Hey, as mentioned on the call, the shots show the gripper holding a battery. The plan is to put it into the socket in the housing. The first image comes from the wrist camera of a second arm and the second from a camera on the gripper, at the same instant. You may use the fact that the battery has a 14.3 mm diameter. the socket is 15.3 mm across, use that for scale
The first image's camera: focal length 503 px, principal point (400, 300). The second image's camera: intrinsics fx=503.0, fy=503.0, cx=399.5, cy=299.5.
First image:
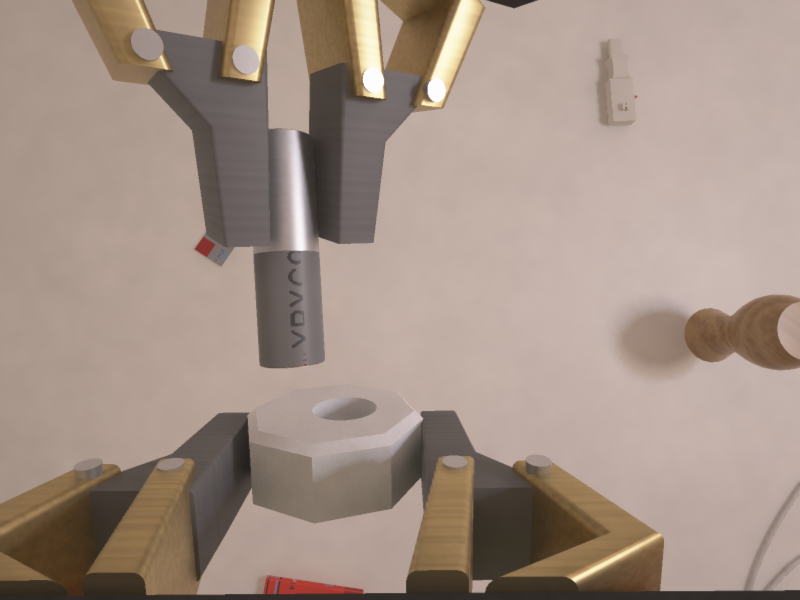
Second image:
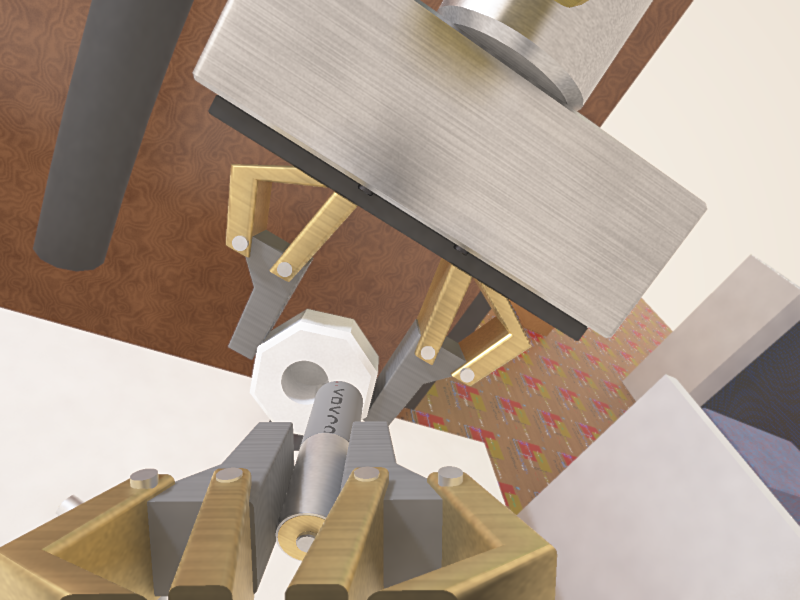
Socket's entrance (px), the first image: (344, 408)
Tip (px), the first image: (292, 363)
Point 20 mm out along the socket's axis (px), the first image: (342, 325)
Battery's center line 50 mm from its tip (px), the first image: (280, 137)
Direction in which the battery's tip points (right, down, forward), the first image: [0.05, 1.00, 0.02]
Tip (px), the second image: (339, 400)
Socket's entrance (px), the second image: (305, 382)
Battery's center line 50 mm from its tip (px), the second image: (308, 539)
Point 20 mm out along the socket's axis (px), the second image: (293, 412)
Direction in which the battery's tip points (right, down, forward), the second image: [0.01, -0.39, 0.92]
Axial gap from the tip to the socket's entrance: 0.0128 m
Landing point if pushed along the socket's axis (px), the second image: (343, 382)
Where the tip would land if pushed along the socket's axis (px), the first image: (295, 418)

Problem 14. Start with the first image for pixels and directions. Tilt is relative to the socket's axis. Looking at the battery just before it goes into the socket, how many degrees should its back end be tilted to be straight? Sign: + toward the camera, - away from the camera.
+8°

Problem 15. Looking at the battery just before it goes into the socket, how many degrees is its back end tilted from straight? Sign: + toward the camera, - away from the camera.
-8°

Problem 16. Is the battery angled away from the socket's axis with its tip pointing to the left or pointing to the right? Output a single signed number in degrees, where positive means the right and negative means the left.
1

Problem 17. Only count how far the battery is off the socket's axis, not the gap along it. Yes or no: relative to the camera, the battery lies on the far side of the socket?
No

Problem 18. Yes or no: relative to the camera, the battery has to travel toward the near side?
No

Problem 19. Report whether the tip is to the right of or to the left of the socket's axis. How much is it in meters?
Left, 0.0114 m

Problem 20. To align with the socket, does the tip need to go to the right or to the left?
Right
